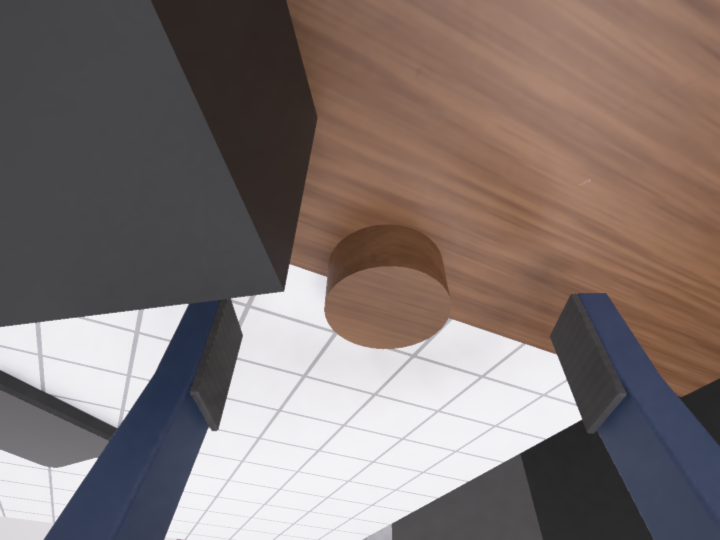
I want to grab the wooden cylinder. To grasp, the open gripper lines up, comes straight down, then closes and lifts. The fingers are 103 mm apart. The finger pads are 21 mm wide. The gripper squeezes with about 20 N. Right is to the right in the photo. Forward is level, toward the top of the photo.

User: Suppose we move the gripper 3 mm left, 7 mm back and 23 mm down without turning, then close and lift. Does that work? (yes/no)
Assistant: yes
